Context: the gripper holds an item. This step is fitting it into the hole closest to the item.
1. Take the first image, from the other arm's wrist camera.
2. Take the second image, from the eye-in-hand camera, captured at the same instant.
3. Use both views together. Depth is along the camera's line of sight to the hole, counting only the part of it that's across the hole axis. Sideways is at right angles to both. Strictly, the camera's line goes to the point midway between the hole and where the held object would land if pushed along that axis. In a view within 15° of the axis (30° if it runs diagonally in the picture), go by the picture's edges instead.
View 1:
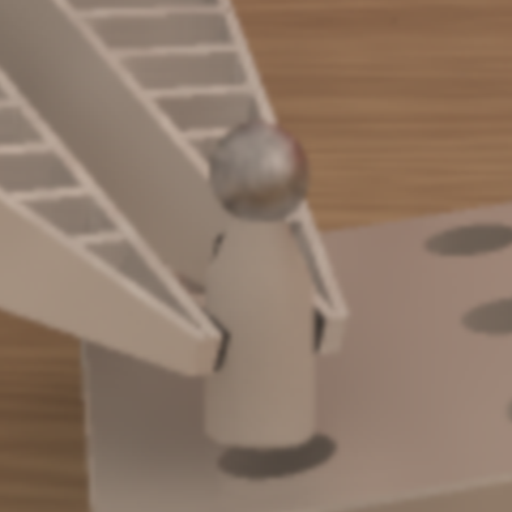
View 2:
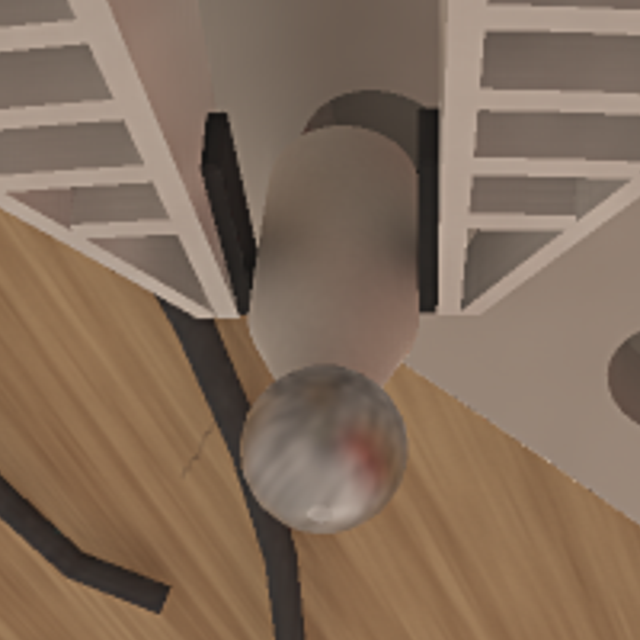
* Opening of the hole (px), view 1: (277, 454)
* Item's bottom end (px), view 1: (258, 435)
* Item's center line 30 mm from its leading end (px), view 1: (259, 166)
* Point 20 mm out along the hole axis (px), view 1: (245, 287)
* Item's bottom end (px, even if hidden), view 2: (343, 184)
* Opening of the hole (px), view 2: (380, 162)
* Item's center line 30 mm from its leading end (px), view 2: (323, 457)
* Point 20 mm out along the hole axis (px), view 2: (317, 309)
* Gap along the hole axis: 3.3 mm
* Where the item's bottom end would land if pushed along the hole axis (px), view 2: (353, 163)
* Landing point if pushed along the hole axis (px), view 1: (264, 462)
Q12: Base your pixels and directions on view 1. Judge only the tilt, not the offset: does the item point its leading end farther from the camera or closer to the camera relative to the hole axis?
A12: Closer
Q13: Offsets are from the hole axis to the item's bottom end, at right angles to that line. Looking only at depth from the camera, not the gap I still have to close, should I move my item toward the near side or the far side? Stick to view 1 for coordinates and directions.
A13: Toward the far side.
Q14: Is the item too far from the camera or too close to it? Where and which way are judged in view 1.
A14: Too close to the camera, by 1.6 mm.
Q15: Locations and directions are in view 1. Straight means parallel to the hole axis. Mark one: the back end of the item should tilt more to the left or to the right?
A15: left
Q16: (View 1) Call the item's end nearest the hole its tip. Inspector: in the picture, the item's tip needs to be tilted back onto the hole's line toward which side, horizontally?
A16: Right
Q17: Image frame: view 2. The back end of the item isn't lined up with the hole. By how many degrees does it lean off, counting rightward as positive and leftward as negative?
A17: +12°
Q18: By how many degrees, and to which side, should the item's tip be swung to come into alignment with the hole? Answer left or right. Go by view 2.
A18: 12 degrees, right
